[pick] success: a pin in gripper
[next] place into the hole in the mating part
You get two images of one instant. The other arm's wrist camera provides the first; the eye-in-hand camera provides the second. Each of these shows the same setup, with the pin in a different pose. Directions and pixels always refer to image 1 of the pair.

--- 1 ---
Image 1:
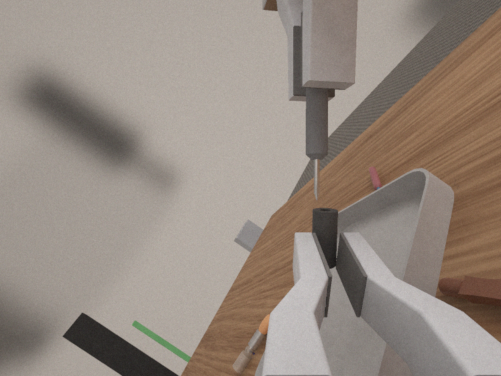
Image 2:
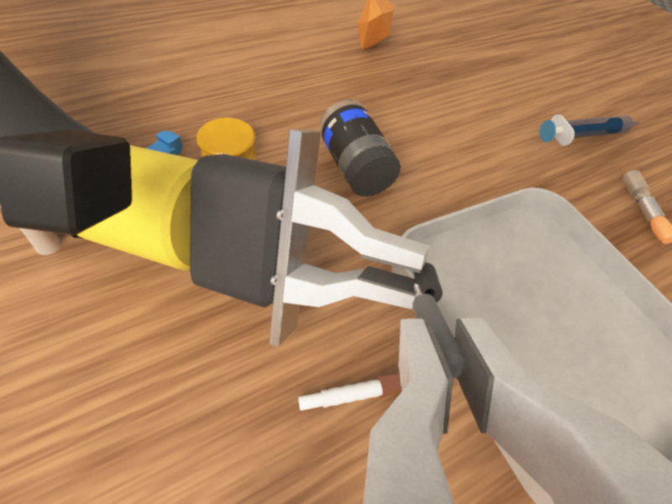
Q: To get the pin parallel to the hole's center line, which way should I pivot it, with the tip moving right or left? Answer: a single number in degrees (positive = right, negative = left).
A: -1.6
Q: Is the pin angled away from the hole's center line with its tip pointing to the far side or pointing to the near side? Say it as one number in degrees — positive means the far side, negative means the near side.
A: -6.5
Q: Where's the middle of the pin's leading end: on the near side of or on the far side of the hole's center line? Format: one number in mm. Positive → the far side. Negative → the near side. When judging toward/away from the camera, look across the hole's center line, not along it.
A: -9.1

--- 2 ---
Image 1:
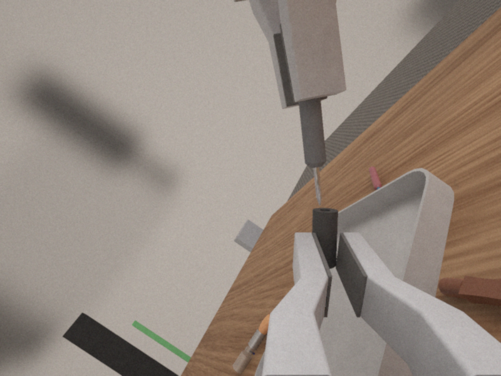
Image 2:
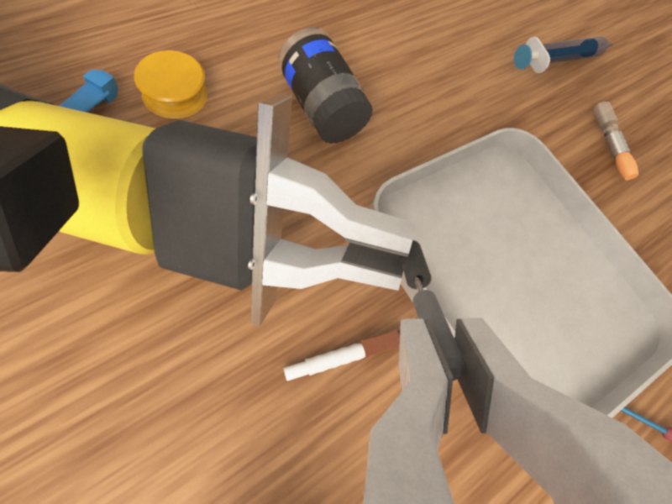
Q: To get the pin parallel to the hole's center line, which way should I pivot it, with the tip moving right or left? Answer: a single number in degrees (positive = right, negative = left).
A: -7.0
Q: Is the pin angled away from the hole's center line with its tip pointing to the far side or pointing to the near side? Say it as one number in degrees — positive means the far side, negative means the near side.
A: 3.1
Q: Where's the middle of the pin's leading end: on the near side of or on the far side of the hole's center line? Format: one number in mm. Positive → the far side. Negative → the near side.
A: -3.1

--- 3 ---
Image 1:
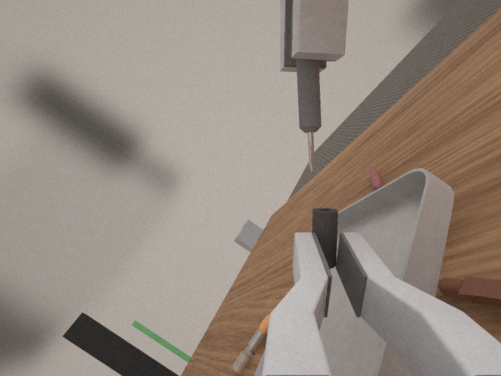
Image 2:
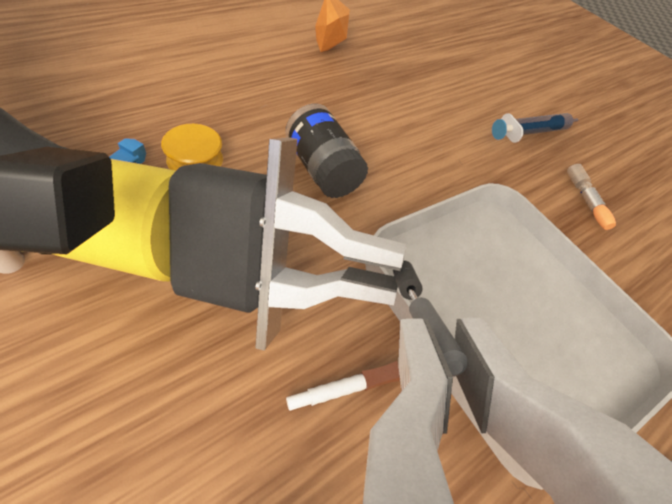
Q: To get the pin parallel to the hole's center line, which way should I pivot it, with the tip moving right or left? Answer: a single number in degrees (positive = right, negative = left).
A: -3.8
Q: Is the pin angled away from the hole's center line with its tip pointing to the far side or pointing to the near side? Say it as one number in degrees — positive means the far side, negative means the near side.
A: -1.1
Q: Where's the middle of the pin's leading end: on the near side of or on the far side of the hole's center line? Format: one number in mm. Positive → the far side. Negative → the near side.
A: -6.3

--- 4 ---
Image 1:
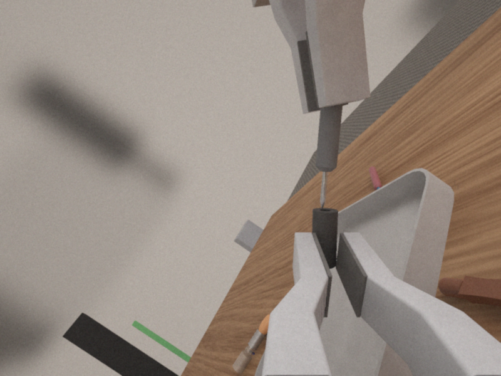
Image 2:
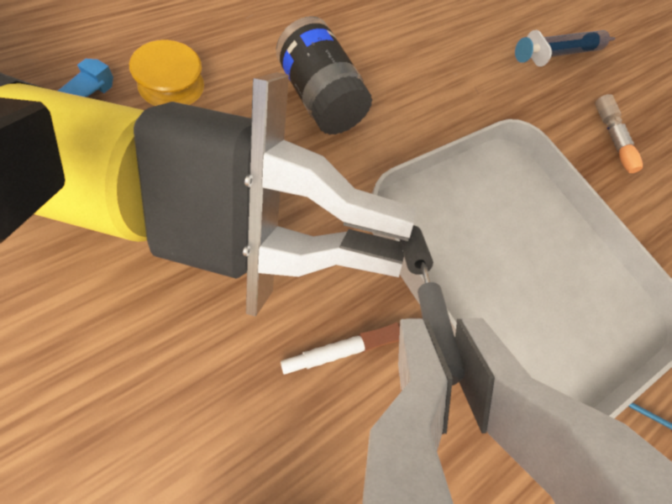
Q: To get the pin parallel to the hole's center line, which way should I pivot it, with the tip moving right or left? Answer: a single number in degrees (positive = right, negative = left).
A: 3.4
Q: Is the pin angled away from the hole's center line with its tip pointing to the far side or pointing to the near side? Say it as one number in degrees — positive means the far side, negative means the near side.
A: 1.6
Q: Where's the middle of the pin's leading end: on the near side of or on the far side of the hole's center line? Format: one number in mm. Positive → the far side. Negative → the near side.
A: 0.4

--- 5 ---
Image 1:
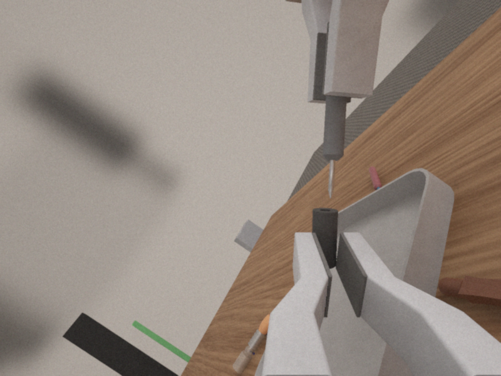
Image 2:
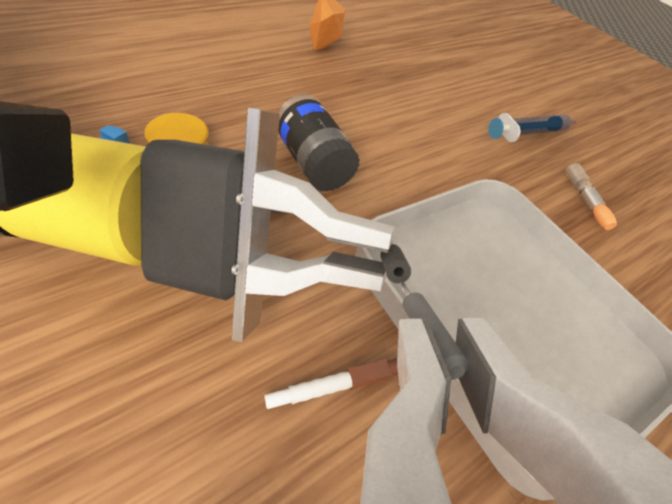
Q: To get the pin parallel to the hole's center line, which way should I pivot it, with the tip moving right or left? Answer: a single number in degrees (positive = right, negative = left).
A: 1.4
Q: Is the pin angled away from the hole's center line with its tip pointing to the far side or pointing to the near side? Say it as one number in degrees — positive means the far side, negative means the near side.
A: -8.5
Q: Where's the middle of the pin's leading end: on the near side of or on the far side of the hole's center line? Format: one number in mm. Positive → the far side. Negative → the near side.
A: 0.8

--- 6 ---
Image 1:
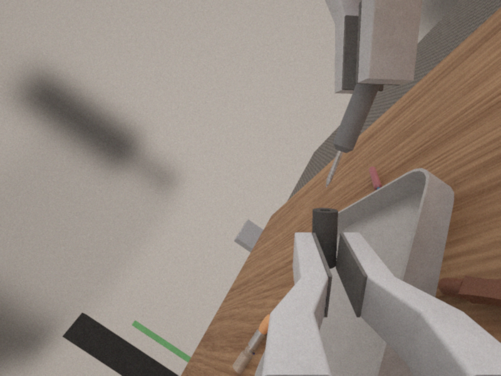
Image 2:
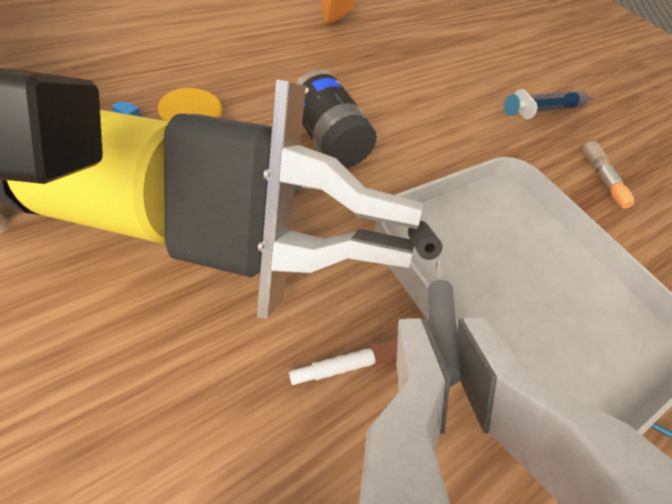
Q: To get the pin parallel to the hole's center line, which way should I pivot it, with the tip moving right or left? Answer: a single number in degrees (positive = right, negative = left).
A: 19.7
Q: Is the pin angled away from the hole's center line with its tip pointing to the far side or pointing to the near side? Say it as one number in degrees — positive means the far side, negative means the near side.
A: 2.4
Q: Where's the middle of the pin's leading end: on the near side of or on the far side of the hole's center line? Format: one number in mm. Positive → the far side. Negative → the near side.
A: 1.5
